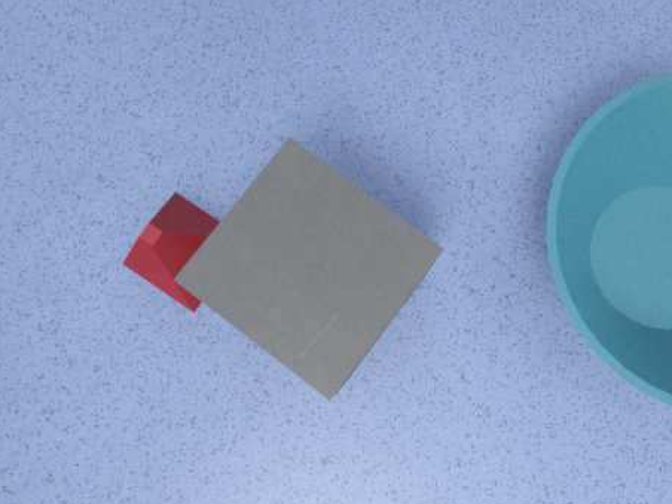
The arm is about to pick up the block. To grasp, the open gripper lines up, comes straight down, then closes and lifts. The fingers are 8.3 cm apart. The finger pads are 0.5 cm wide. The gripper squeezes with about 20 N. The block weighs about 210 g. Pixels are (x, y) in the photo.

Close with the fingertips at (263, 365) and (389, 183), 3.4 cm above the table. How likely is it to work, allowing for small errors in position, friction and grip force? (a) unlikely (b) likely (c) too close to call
b
